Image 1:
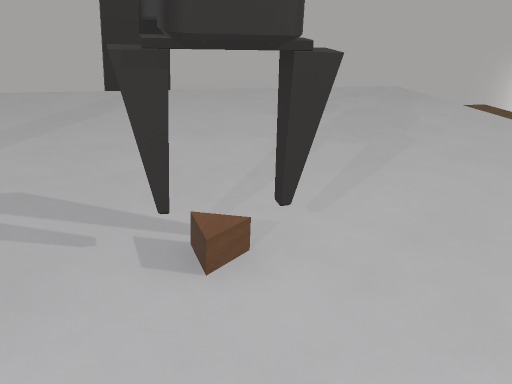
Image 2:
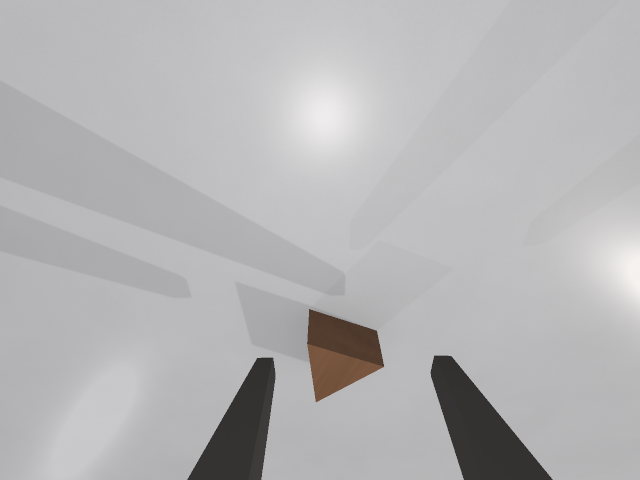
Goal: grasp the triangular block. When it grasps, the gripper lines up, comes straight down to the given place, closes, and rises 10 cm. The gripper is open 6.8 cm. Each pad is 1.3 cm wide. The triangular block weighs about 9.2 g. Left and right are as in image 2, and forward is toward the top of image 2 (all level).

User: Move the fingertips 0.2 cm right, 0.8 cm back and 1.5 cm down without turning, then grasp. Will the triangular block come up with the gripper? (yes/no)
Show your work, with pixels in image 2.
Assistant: Open fingertips: (283, 350) and (423, 348)
Their height above the table: 1.2 cm
Way in: clear.
The fingers overlap it by 1.0 cm from their tips.
Width at the pads: 3.3 cm
Once gripped, the pads press on it head-on.
Weight: about 9.2 g
Center of mass: (334, 353), 0.6 cm horizontally from the middle of where it's gripped
The pads can hold that.
Answer: yes
